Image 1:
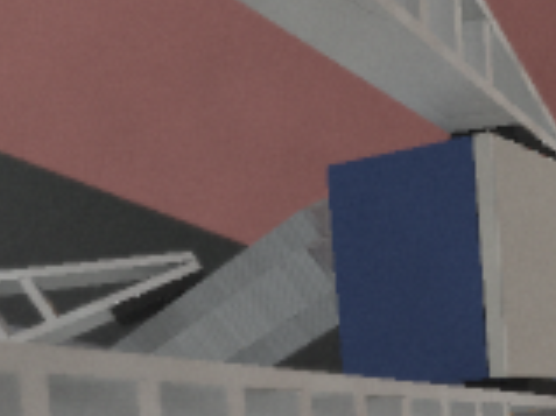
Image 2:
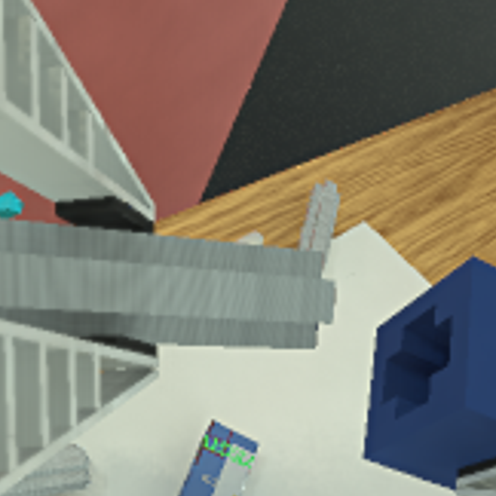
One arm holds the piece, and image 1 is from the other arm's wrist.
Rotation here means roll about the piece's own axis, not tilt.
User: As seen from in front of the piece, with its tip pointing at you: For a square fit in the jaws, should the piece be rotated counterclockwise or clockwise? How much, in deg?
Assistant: 11° clockwise
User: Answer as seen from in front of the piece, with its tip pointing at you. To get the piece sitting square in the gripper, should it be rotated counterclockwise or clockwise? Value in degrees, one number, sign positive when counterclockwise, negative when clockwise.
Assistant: -11
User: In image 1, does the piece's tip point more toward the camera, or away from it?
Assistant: toward
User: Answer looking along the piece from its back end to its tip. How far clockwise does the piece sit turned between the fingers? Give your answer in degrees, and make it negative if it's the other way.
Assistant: 11
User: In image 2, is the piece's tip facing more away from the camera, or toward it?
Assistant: away
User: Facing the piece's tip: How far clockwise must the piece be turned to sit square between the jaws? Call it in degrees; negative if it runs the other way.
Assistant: 11
